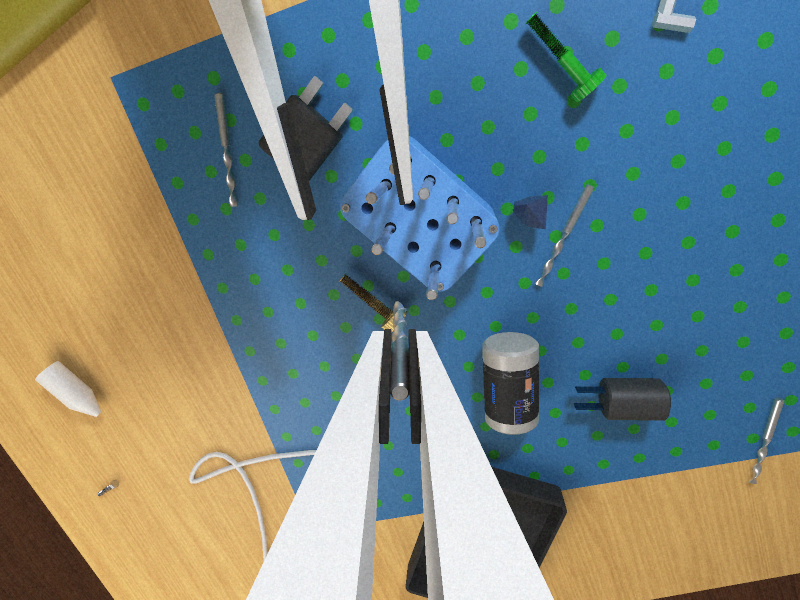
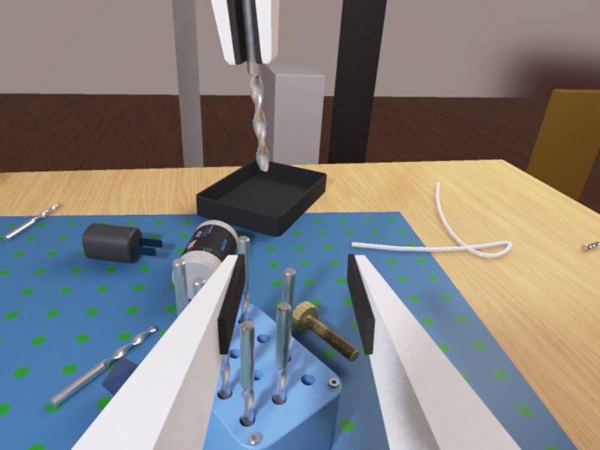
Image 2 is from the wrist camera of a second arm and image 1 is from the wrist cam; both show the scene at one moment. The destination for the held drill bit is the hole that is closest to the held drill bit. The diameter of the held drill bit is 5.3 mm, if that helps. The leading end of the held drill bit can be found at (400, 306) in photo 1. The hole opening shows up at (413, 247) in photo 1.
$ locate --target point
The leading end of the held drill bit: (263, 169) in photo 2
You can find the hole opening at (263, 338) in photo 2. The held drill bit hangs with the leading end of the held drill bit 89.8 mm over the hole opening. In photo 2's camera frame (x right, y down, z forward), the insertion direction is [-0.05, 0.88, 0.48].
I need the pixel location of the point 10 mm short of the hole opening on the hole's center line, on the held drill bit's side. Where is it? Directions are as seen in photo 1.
(411, 251)
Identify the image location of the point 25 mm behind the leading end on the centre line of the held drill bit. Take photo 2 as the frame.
(258, 107)
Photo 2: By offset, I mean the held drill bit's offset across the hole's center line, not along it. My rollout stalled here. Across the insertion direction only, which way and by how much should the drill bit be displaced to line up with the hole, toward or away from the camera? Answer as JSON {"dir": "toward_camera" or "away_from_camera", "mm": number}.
{"dir": "toward_camera", "mm": 2.7}
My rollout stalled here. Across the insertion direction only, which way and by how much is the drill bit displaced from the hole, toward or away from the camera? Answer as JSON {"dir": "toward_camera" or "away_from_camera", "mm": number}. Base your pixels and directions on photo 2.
{"dir": "away_from_camera", "mm": 2.7}
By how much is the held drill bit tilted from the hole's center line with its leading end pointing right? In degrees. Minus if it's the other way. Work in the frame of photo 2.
6.0
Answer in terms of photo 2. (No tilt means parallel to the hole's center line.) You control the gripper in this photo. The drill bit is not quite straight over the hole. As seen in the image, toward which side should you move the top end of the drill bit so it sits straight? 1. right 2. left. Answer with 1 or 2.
1
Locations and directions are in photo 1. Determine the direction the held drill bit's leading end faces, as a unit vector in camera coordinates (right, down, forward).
[0.00, -0.33, 0.94]
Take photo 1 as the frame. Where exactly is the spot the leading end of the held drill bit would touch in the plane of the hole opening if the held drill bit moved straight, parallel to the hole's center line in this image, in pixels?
(416, 251)
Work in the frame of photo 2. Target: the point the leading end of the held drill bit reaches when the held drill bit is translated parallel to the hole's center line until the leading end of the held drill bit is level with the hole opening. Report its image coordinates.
(260, 334)
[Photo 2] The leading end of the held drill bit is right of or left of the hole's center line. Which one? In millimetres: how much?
1.4 mm left
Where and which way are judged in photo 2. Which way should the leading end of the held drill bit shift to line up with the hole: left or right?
right
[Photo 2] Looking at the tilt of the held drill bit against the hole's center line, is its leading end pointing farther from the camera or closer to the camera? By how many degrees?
1.0° closer
